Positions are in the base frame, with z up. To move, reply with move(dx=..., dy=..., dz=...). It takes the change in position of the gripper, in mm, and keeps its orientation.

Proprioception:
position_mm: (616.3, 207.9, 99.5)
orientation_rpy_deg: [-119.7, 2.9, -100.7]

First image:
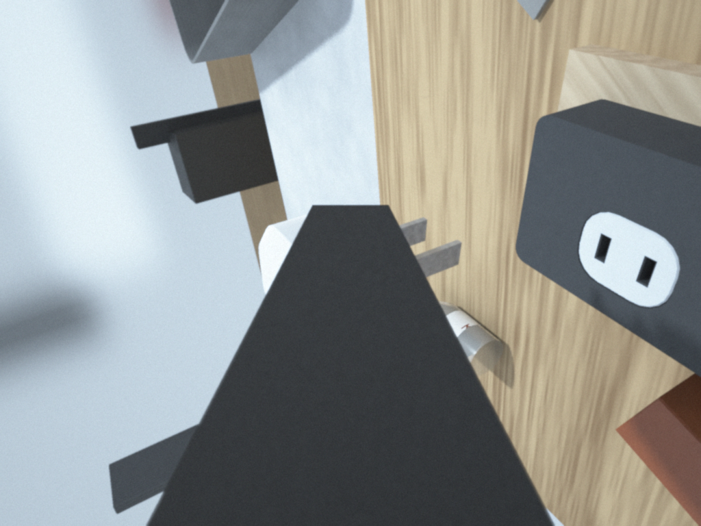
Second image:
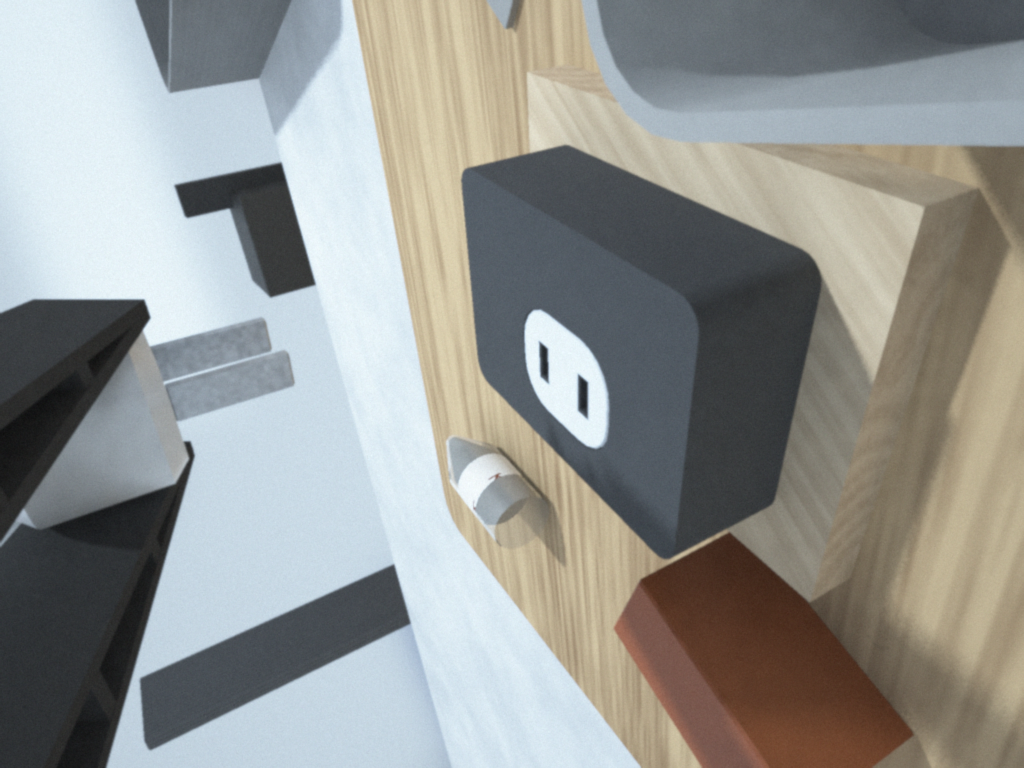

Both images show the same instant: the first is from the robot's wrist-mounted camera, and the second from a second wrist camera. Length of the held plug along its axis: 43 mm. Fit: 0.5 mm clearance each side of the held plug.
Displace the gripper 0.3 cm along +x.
move(dx=3.0, dy=0.0, dz=0.0)
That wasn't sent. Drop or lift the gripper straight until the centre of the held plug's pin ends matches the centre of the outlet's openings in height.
move(dx=0.0, dy=0.0, dz=-42.9)
